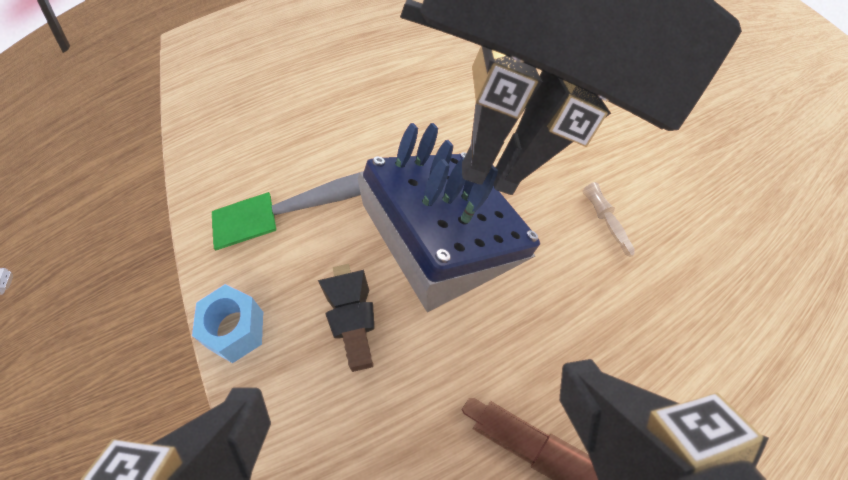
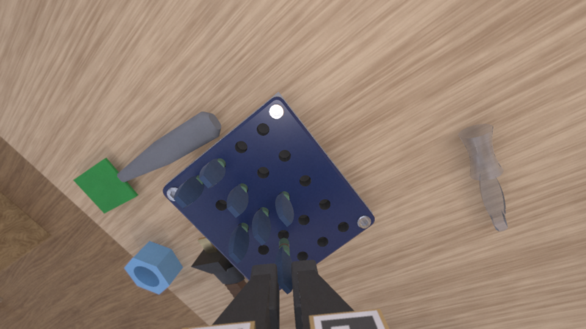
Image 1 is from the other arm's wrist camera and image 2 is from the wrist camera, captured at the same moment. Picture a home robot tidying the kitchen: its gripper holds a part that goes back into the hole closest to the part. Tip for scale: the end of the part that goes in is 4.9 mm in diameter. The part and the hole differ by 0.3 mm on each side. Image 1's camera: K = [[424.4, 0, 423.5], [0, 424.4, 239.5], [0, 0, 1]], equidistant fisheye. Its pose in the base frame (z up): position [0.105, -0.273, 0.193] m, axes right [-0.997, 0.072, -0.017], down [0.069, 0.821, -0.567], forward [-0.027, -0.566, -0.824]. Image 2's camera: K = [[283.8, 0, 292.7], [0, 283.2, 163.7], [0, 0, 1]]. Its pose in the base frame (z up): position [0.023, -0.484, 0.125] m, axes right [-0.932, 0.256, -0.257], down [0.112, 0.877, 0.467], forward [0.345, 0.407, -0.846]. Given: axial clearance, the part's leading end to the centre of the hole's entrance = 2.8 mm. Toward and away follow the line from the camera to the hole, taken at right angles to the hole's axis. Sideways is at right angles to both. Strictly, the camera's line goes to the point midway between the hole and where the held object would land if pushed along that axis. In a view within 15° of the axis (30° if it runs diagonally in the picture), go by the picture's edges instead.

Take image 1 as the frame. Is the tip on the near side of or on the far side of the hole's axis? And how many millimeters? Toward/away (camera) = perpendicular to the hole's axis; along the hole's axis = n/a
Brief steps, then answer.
Image 1: tip at (465, 219), hole at (462, 220)
Image 2: tip at (283, 242), hole at (283, 235)
Let g be the gap along the axis, d the offset away from image 1's camera, and s the offset to the right in image 1
s ≈ 0.7 mm
In image 1 it looks 0.9 mm out along the axis: 0.8 g + 0.6 d = 0.9
In image 2 it looks 3.4 mm out along the axis: 0.48 g - 0.85 d + 0.23 s = 3.4
Solving: g = 2.8 mm, d = -2.2 mm
Answer: 2.2 mm to the near side
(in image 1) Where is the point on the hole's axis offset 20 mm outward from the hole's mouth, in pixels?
(479, 190)
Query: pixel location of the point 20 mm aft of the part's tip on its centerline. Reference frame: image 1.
(481, 188)
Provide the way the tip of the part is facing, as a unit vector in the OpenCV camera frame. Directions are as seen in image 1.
[-0.32, 0.68, 0.66]
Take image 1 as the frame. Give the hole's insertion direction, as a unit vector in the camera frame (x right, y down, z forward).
[-0.32, 0.68, 0.66]
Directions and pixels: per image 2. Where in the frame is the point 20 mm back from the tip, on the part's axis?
(284, 267)
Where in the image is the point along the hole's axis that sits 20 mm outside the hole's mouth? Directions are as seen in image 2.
(284, 258)
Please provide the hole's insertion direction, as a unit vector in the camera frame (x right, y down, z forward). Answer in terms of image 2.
[-0.05, -0.25, 0.97]
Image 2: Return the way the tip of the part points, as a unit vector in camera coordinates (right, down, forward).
[-0.05, -0.25, 0.97]
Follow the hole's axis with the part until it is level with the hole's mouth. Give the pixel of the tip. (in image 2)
(283, 239)
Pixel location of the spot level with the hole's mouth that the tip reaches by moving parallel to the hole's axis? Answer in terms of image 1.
(463, 223)
